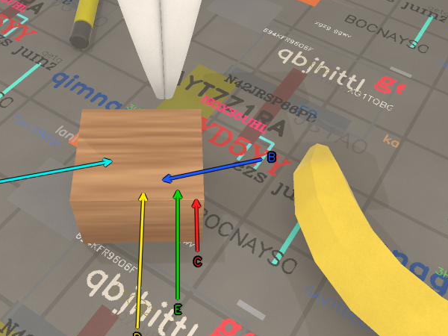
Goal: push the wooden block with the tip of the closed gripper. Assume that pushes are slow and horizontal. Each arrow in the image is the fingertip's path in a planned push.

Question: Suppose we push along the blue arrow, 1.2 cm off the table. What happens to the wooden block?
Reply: It slides along with almost no turn.
